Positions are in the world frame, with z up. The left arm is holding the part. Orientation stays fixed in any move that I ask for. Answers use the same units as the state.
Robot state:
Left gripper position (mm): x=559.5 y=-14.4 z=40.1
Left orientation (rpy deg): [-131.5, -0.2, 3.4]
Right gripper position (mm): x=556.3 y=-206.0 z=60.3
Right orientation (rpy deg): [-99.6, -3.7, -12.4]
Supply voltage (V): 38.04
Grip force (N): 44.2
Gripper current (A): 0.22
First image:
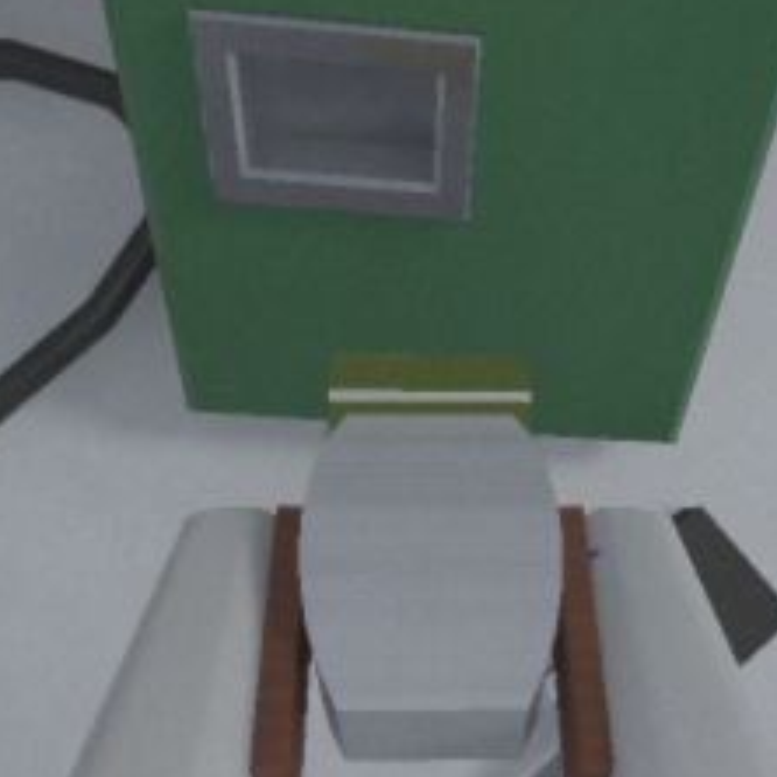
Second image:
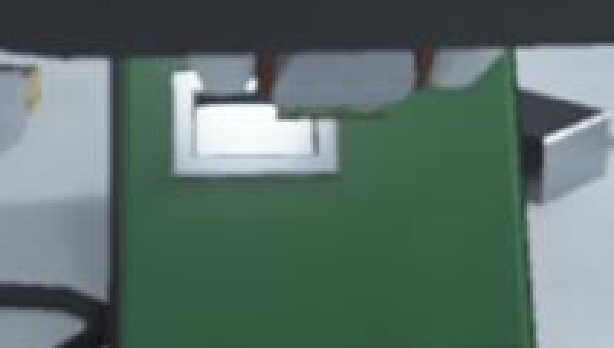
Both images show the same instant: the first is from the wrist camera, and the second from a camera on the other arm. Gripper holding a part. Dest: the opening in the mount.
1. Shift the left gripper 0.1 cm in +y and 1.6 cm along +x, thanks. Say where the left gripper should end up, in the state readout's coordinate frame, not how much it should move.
x=575.5 y=-13.4 z=40.1
